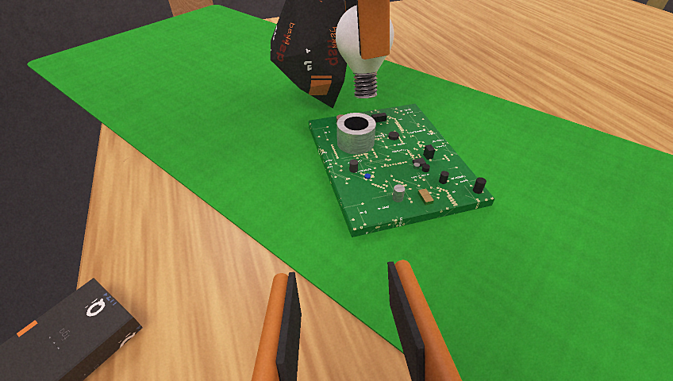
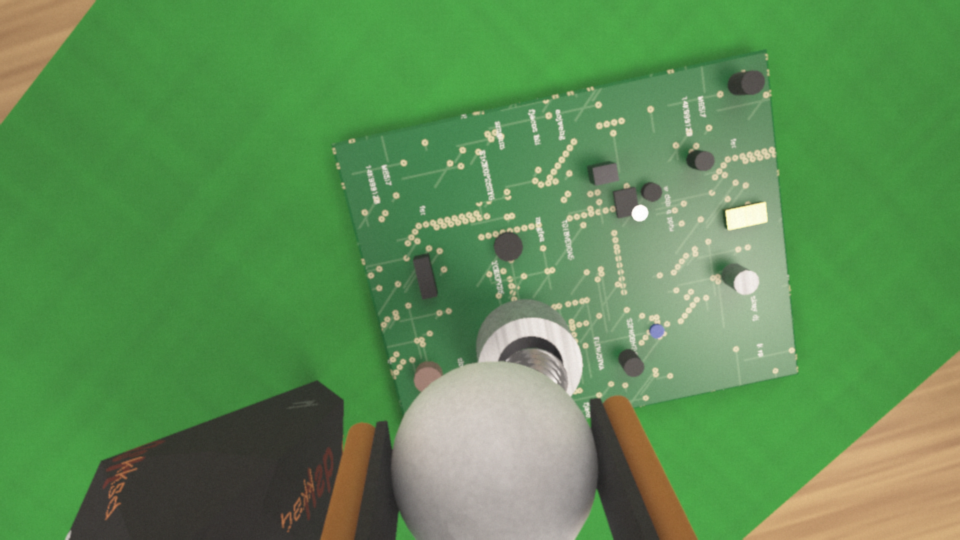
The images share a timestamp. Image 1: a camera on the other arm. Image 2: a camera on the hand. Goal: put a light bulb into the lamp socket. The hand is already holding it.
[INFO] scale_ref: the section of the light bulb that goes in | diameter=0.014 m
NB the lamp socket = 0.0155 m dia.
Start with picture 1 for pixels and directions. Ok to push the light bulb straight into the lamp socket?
Not yet. Tilt the light bulb's tail end 4° to the right and 18° nearer to the camera, pivoting on its leading end. Move the light bulb 4.9 mm to the left and 1.7 mm nearer to the camera. Then push it straight in.
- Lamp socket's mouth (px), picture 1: (356, 123)
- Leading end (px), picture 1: (365, 96)
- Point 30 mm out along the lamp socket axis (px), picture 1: (358, 78)
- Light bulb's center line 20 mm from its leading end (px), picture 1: (365, 60)
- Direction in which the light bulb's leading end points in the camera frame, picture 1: [0.06, 0.89, 0.45]
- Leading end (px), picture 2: (535, 378)
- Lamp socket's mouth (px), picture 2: (530, 367)
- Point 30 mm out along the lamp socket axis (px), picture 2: (548, 429)
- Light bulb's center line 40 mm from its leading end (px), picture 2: (480, 492)
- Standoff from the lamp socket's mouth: 18.0 mm
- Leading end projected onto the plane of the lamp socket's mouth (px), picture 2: (526, 347)
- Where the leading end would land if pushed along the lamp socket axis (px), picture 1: (364, 122)

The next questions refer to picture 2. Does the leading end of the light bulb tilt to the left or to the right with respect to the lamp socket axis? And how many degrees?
Right, 18°
